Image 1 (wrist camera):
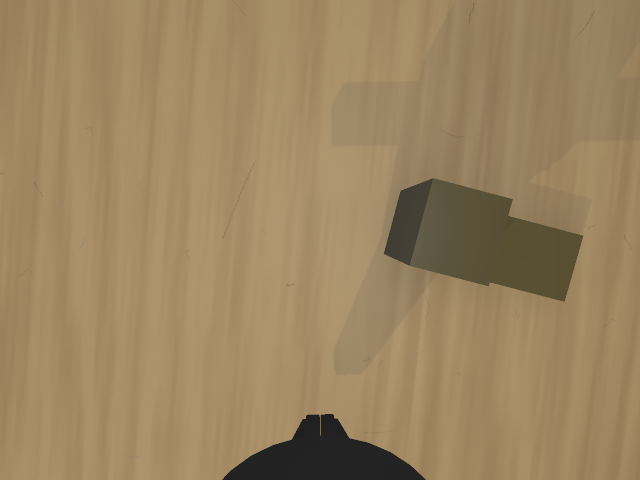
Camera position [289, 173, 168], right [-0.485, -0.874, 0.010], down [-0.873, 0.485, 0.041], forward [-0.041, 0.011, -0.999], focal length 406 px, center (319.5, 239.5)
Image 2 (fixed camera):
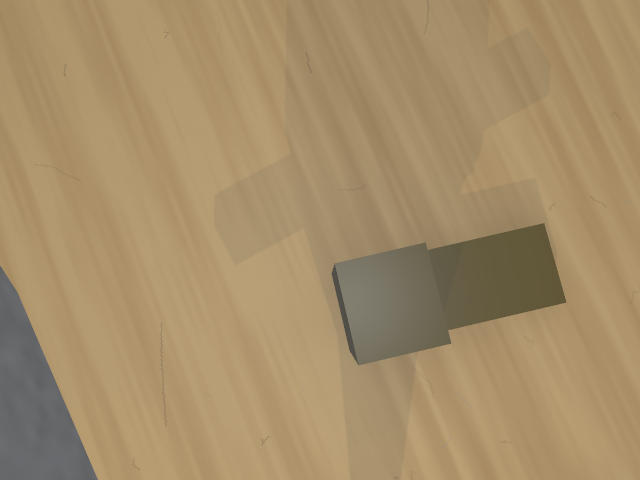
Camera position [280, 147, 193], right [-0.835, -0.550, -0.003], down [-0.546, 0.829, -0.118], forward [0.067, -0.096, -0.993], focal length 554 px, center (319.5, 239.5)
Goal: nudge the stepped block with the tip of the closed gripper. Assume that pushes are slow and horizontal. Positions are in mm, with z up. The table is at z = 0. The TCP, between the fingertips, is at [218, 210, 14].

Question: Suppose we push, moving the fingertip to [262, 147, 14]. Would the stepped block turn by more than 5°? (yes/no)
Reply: yes
